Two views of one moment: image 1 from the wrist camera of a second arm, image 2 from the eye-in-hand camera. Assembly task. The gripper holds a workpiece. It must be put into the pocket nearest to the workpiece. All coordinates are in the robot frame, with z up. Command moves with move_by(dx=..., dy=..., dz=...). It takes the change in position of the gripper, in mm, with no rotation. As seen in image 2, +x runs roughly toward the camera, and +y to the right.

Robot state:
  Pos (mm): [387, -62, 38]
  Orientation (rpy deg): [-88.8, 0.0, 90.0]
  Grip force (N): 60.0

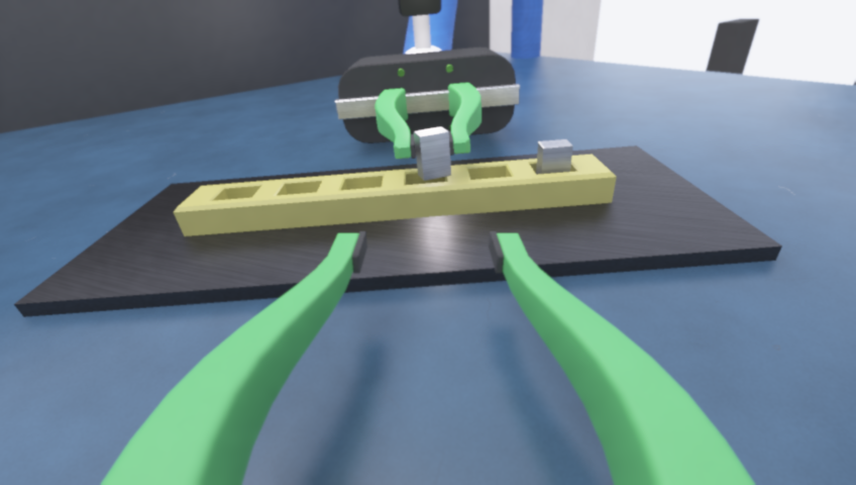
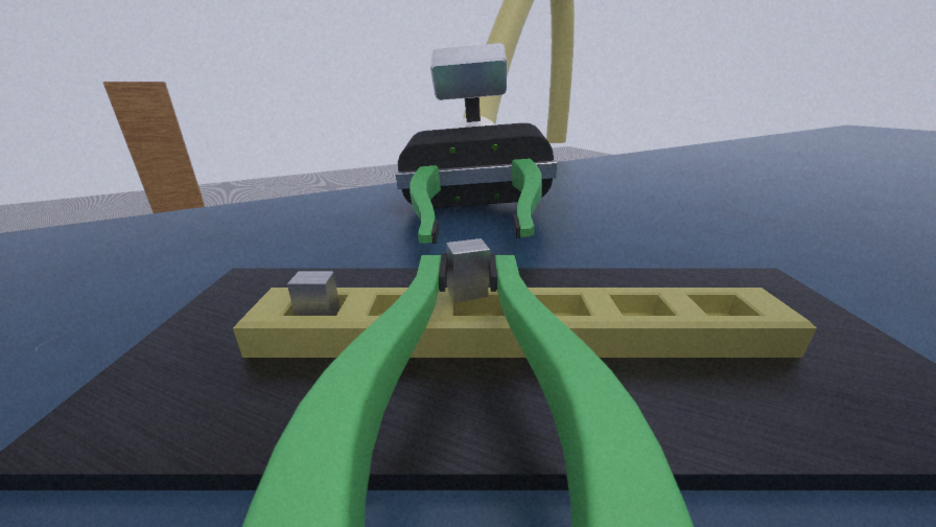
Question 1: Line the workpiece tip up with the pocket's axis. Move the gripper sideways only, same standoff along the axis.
move_by(dx=4, dy=5, dz=0)
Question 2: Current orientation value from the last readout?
[-88.8, 0.0, 90.0]
